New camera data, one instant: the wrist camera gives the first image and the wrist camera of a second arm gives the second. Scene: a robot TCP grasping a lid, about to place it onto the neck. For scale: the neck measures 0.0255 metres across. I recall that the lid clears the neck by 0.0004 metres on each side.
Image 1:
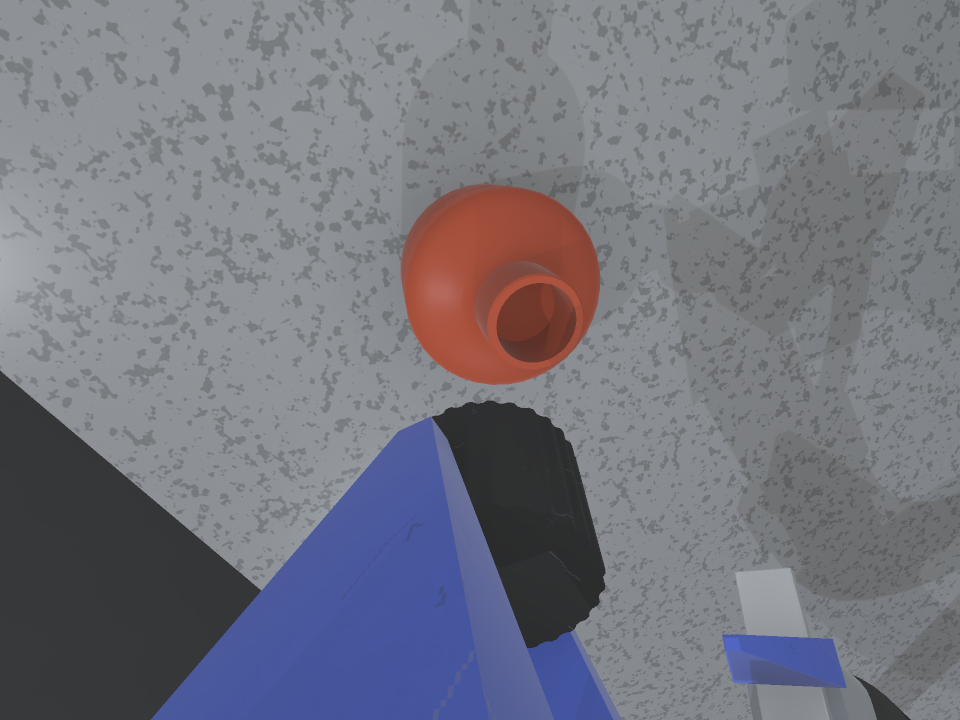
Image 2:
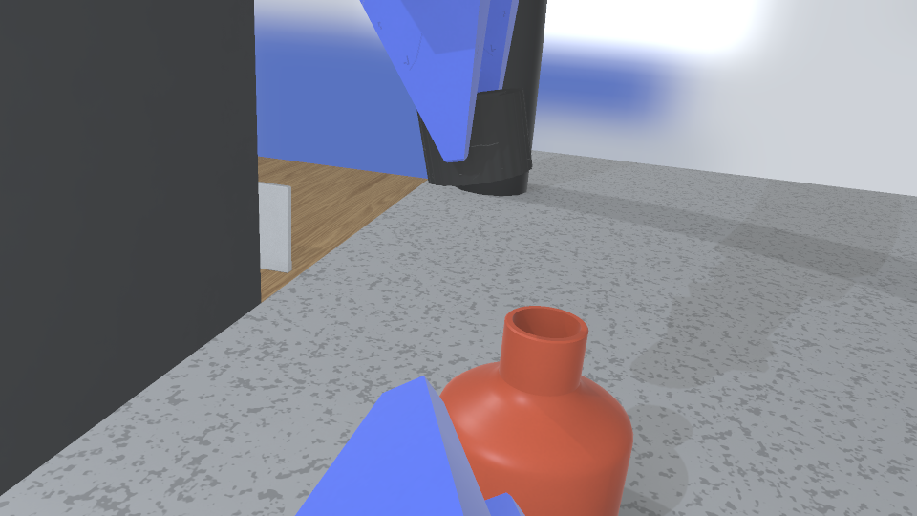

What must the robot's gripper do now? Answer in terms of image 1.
Tilt the lid's tail end 11° to the right and 7° toward the top of the picture, pivoting on its leading end. Move the lid 21 mm to the right and 13 mm toward the top of the picture. Then slide it straight on.
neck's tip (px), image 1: x=536, y=324
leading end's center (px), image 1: x=488, y=473
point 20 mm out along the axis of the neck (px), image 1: x=564, y=351
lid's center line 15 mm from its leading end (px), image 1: x=490, y=545
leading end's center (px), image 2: x=480, y=173
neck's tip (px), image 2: x=546, y=322
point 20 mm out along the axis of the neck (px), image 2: x=555, y=260
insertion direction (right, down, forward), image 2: [-0.08, 0.94, 0.34]
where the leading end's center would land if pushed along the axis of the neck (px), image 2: x=467, y=309
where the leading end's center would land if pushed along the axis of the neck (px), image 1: x=454, y=376
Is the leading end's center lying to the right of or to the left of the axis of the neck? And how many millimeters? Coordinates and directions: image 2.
left, 25 mm
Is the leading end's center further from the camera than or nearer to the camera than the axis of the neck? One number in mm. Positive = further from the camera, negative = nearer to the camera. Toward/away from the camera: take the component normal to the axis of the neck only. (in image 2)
3
